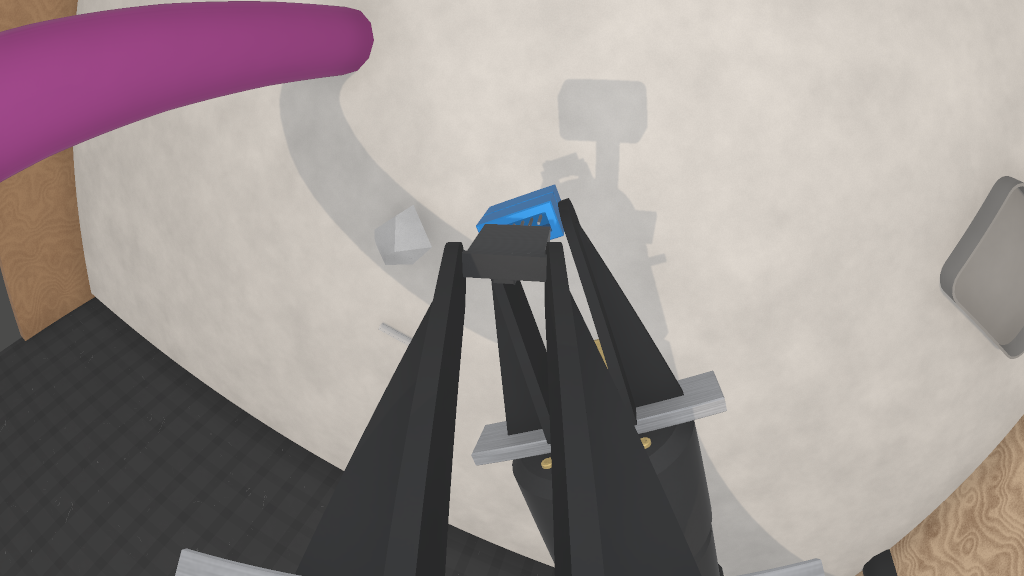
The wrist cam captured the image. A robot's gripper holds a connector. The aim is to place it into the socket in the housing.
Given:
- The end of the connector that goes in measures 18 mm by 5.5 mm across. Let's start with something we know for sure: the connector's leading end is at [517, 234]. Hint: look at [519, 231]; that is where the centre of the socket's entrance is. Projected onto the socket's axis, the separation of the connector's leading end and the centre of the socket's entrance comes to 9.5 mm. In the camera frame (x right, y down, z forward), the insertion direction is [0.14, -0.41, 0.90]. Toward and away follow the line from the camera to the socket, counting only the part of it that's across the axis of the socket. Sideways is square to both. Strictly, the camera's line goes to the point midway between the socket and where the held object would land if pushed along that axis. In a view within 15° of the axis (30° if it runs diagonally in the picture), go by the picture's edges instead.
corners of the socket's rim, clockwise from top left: [486, 231], [545, 211], [552, 231], [494, 249]
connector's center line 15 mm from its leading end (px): [509, 253]
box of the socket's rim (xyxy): [486, 211, 552, 249]
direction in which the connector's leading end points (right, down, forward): [0.14, -0.41, 0.90]
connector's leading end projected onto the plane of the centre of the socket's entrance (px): [521, 224]
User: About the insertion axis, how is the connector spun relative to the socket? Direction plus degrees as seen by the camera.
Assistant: CW 21°
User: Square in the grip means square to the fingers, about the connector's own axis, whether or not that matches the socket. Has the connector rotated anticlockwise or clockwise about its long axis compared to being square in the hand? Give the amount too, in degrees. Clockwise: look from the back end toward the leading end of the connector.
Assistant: 0 degrees
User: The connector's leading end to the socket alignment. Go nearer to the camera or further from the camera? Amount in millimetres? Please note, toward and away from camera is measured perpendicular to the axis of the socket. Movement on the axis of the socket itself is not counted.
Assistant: 2 mm further
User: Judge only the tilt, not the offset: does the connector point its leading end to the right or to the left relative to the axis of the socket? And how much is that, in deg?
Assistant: 0 degrees
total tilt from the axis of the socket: 0 degrees
